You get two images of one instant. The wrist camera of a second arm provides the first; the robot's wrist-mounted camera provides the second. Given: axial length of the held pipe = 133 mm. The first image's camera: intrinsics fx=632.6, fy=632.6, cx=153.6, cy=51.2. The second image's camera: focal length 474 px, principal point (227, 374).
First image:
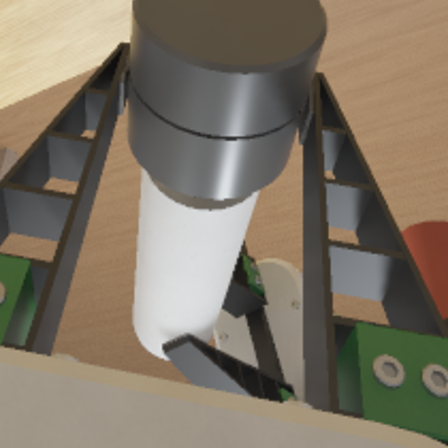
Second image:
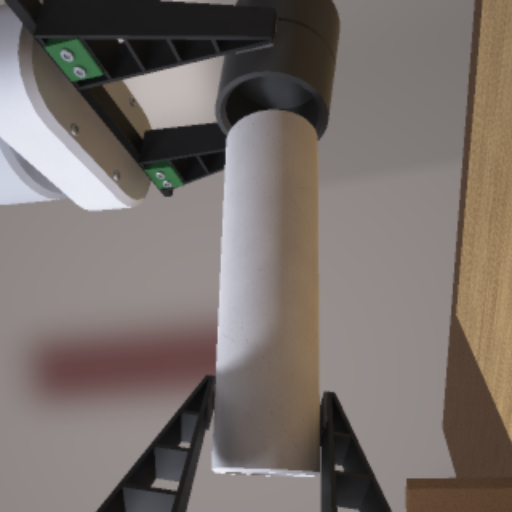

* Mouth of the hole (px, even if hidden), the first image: (208, 131)
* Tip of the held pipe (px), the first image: (204, 155)
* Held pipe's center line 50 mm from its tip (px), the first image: (189, 232)
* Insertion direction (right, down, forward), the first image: [0.06, -0.76, -0.65]
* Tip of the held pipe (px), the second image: (271, 144)
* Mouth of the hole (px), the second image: (271, 118)
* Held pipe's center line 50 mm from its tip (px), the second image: (269, 256)
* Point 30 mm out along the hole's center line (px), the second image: (261, 182)
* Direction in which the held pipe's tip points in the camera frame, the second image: [0.04, -0.97, 0.23]
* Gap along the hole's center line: 12.8 mm
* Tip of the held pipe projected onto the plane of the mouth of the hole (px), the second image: (275, 117)
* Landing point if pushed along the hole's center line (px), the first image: (209, 126)
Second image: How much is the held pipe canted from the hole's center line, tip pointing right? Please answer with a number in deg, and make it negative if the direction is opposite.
-6
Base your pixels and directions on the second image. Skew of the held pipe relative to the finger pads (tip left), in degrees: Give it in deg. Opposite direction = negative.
6
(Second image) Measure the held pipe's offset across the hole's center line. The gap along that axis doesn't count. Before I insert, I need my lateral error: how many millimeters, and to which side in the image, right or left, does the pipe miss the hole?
1.9 mm, right
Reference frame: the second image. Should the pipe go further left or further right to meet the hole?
left
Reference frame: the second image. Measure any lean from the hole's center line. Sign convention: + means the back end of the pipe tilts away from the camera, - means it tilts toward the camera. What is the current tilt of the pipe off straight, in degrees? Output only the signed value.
-2
